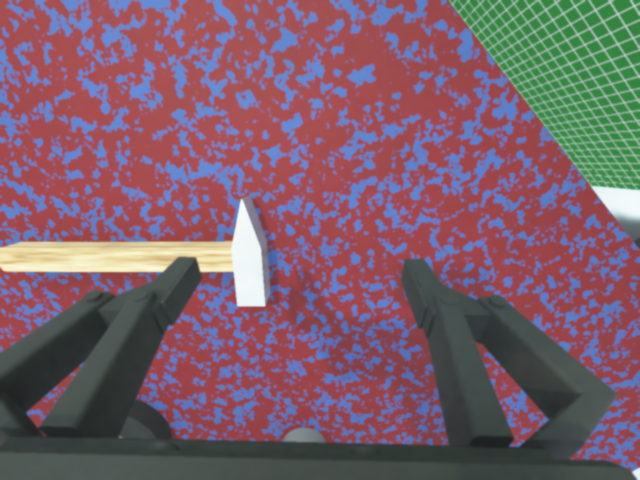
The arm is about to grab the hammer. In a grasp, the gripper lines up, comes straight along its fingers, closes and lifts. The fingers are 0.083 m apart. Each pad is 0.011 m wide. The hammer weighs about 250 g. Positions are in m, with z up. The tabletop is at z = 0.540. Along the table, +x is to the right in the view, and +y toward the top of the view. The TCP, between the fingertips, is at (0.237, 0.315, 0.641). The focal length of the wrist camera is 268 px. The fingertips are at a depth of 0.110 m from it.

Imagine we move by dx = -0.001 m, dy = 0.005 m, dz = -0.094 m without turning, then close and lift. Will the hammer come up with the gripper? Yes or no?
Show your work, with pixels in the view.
Open fingertips: (254, 214) and (366, 214)
Their height above the table: 0.007 m
Way in: a finger hits the hammer at (240, 230).
Answer: No

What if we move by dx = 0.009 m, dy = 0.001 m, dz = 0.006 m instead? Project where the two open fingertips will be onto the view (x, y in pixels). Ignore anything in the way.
(216, 270) and (431, 272)

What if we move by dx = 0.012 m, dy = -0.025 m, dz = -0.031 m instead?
(252, 288) and (404, 290)

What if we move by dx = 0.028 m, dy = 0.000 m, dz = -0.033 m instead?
(281, 244) and (439, 245)

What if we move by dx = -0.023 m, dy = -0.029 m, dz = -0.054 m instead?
(208, 278) and (339, 279)
